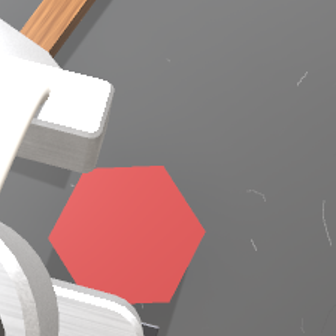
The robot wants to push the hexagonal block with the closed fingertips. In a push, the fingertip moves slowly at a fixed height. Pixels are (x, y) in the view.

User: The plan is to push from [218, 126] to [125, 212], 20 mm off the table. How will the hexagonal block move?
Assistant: It slides, and turns counterclockwise by about 20° (seen from above).
